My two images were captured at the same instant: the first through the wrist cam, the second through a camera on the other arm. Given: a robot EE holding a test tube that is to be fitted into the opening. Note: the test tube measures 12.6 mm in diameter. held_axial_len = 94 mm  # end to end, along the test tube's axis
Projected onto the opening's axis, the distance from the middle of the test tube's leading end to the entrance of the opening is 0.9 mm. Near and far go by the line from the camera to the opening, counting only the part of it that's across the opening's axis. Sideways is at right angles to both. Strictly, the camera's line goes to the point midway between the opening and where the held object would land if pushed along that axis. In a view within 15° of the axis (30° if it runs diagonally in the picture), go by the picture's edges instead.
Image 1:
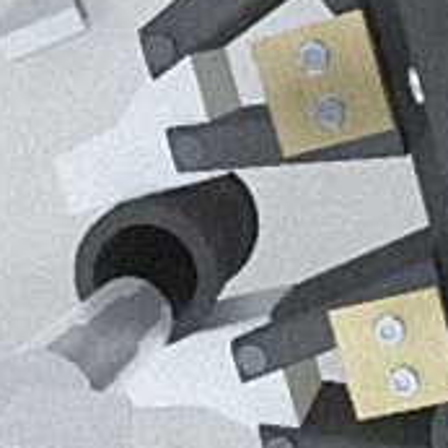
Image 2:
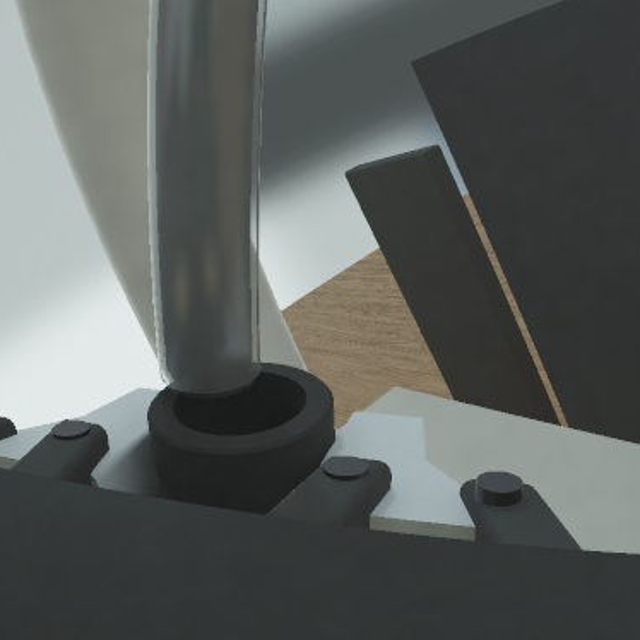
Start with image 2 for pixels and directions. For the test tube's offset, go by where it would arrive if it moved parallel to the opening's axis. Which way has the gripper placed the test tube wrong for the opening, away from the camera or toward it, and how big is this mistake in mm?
Away from the camera, 5.5 mm.
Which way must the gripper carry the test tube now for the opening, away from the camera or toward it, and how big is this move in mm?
Toward the camera, 5.5 mm.
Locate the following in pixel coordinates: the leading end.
[210, 376]
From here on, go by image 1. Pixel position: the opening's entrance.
[144, 276]
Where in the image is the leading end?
[131, 317]
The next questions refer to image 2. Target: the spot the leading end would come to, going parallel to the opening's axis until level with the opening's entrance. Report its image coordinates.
[211, 383]
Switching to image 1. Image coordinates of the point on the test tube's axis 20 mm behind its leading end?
[99, 348]
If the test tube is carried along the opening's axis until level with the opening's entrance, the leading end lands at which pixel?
[133, 316]
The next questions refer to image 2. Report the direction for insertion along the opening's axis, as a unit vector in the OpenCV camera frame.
[-0.05, 0.91, 0.41]
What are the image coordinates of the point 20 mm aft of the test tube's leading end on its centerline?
[204, 217]
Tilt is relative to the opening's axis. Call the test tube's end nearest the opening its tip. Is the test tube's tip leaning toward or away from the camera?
It's leaning away from the camera.
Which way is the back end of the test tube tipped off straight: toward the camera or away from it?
The back end is tipped toward the camera.
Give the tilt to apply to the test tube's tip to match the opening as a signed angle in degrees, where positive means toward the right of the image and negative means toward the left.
+3°
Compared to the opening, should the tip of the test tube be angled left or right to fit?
Right.
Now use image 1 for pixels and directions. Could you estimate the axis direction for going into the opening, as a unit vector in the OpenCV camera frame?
[0.08, -0.24, 0.97]
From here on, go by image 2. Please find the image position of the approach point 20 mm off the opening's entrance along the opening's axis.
[226, 234]
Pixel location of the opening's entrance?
[239, 400]
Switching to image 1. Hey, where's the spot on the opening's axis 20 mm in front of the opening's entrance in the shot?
[114, 310]
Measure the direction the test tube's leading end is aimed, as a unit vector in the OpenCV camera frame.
[0.09, -0.19, 0.98]
